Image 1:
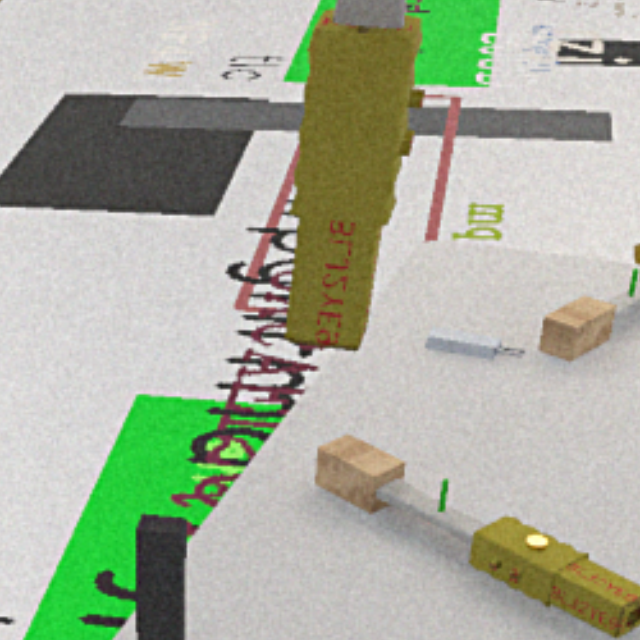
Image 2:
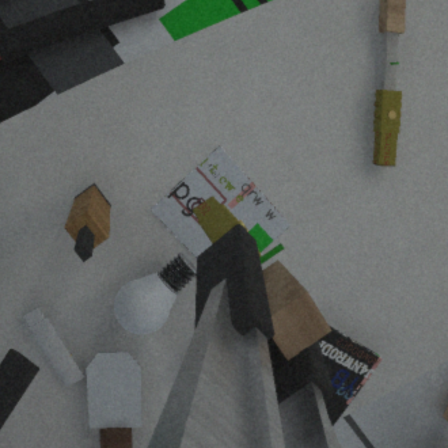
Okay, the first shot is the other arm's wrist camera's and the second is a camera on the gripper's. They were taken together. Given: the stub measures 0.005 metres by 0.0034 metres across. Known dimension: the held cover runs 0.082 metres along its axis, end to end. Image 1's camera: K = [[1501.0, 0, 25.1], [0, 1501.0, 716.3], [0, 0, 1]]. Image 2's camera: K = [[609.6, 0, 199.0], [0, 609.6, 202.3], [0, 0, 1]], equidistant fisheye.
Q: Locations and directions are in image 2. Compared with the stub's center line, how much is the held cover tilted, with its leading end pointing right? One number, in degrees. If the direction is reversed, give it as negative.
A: -2

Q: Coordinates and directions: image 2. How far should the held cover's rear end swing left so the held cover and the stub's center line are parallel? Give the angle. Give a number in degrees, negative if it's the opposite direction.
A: 2

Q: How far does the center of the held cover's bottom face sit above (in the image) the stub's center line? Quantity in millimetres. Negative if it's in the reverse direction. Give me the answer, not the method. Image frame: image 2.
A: 12.2

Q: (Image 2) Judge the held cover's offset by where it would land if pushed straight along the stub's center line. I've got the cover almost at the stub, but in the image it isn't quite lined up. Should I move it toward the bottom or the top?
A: bottom

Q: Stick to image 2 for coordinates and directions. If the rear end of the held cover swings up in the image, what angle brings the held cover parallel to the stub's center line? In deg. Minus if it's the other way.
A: 3

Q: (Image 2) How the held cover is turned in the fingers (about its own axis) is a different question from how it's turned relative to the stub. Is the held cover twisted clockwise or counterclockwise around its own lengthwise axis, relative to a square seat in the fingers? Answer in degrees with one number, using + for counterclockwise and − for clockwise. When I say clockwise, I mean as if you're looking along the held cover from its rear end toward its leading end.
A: -10
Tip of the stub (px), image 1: [161, 523]
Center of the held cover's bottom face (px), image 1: [325, 334]
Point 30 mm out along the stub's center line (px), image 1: [161, 257]
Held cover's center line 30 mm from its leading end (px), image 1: [360, 83]
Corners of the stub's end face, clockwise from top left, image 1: [142, 513], [186, 518], [180, 534], [135, 529]
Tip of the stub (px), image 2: [82, 253]
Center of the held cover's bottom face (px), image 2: [210, 214]
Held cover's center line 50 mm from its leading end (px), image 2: [252, 268]
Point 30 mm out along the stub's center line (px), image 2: [77, 282]
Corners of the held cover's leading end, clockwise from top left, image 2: [191, 209], [212, 195], [228, 219], [207, 233]
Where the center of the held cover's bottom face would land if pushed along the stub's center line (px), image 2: [207, 211]
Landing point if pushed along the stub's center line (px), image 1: [322, 373]

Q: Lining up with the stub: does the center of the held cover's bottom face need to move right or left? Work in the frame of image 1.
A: Left

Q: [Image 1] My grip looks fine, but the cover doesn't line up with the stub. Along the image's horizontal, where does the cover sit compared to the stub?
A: To the right of it.
